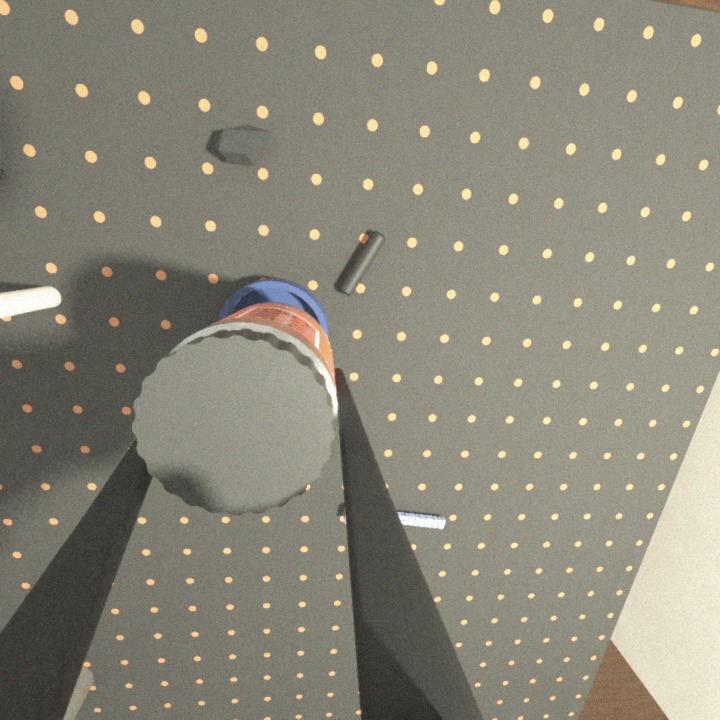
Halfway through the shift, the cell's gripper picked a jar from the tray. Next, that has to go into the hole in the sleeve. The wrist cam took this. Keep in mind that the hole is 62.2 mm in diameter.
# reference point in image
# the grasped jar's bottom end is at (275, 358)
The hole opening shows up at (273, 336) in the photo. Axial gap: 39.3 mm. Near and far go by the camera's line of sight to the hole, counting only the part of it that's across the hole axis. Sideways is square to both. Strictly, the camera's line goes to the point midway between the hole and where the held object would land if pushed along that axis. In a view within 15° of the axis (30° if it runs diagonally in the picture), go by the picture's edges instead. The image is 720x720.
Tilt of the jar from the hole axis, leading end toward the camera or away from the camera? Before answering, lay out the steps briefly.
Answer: If it were straight, the jar would be seen about 19° from end-on
It's seen about 16° from end-on
Its back end leans 19 - 16 = 3° toward the camera, so its leading end points away from the camera
Answer: away
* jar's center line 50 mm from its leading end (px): (259, 388)
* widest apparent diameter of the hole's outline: 99 px
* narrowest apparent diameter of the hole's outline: 92 px
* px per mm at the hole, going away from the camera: 1.5
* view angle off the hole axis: 16°
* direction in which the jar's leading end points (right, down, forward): [-0.10, -0.25, 0.96]
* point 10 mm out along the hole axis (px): (271, 340)
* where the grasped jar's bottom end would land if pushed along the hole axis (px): (283, 339)
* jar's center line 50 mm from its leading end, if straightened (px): (258, 395)
